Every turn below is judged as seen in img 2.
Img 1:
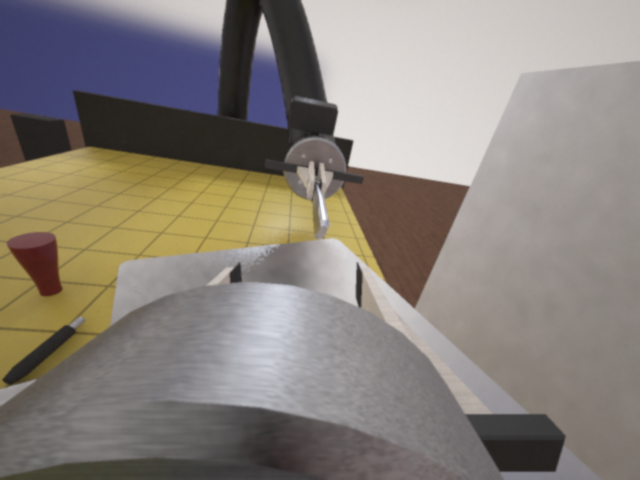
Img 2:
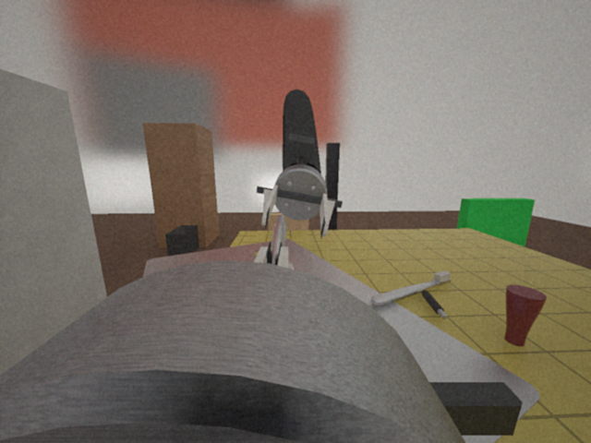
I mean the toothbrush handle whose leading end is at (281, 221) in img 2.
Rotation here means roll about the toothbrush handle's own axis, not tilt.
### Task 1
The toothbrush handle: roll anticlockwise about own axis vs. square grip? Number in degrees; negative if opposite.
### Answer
13.6
